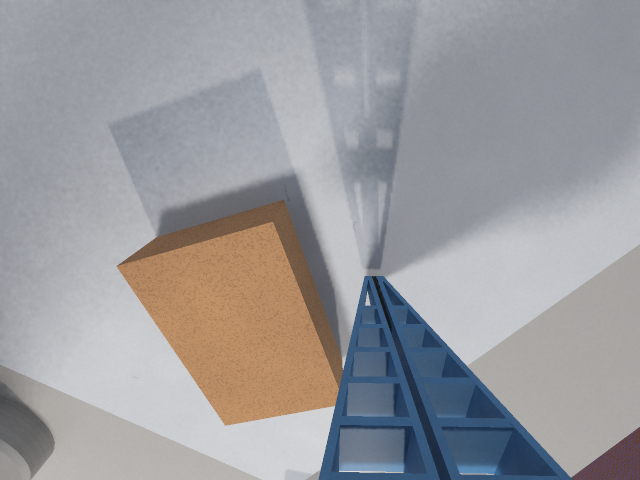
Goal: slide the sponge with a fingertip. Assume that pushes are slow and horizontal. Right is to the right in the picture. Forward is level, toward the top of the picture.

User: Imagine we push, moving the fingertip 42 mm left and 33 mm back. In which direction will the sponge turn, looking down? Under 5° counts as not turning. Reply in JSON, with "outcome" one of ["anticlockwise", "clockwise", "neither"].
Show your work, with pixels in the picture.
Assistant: The push goes from (373, 281) to (291, 332).
In the picture, it goes mostly left.
The center of mass is at (252, 322). Projected to the push's height, it's at (256, 309).
The push's line passes below the center of mass.
Pushing left, below the center of mass, turns it clockwise.
Answer: {"outcome": "clockwise"}
